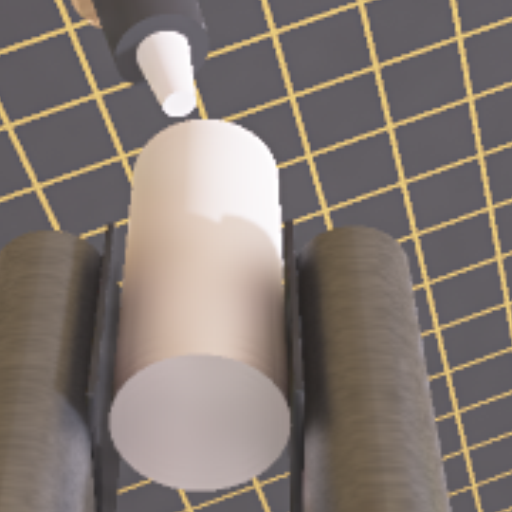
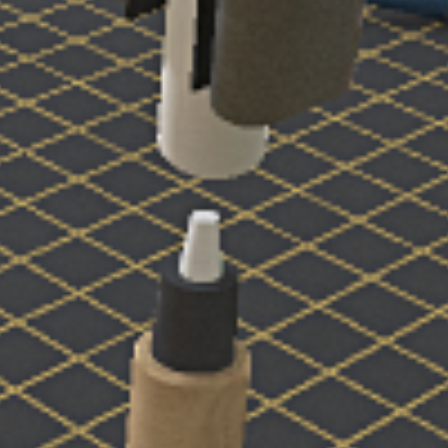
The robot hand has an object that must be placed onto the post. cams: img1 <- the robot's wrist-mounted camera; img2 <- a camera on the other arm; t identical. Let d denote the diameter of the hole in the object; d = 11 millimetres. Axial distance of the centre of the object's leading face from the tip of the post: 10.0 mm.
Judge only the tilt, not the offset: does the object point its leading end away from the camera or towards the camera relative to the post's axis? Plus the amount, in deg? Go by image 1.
away, 13 deg

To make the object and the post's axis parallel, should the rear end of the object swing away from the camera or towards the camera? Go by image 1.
away

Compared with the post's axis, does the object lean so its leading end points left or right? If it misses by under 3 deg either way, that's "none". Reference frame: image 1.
right

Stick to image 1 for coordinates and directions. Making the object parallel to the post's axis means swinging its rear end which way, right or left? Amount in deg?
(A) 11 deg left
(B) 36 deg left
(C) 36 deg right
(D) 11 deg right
D
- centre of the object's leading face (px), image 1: (205, 178)
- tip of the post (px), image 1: (179, 104)
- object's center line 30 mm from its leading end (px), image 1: (200, 424)
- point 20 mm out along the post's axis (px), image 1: (232, 262)
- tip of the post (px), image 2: (205, 215)
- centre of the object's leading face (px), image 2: (211, 141)
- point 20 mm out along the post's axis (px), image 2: (219, 65)
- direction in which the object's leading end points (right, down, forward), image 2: [0.03, 0.72, 0.69]
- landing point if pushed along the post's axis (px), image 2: (205, 215)
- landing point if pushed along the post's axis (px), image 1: (180, 104)

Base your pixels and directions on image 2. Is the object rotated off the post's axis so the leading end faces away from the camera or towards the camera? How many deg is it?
away, 17 deg
